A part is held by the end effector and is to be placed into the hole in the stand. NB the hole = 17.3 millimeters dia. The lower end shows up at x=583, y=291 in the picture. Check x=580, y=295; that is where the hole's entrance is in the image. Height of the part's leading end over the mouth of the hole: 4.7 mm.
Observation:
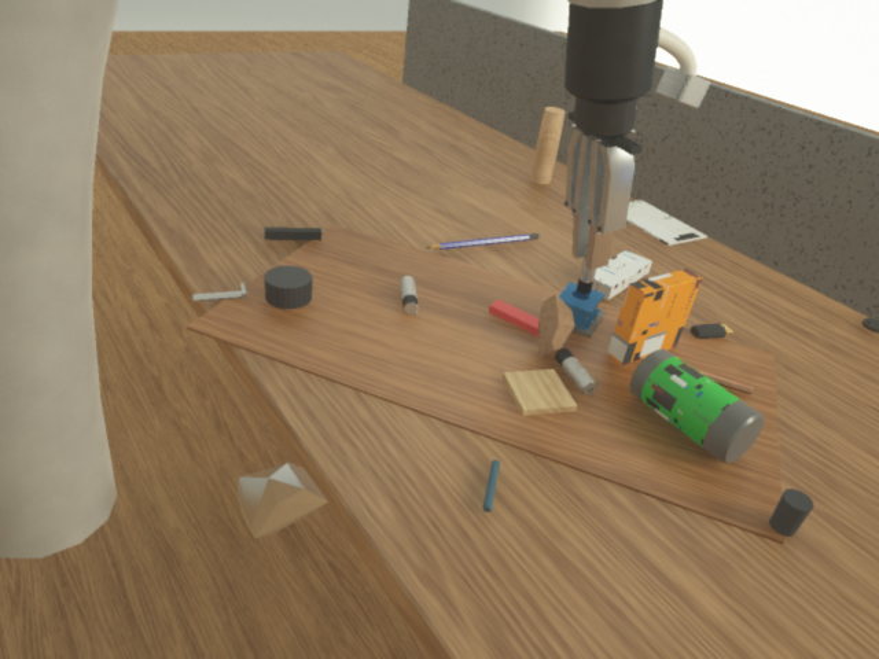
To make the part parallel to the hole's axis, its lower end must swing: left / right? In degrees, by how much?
Left, 1°

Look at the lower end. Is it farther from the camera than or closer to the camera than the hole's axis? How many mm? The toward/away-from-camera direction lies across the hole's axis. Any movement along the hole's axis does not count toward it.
Can't tell exactly from this view: somewhere between 6.0 mm closer and 7.0 mm farther. I'd look again from closer, or from another side.

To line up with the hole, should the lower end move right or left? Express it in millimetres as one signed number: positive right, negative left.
-1.4

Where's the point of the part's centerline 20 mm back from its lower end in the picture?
x=587, y=273

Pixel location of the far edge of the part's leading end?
x=584, y=287

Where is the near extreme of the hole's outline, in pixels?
x=579, y=299

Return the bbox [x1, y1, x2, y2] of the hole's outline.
[572, 290, 589, 299]

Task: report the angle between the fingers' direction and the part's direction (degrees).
8°

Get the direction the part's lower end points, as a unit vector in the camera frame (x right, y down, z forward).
[-0.08, 0.81, 0.58]

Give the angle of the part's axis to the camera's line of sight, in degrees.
59°

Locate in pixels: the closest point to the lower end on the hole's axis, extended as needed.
x=581, y=290

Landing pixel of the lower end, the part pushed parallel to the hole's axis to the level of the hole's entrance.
x=582, y=295
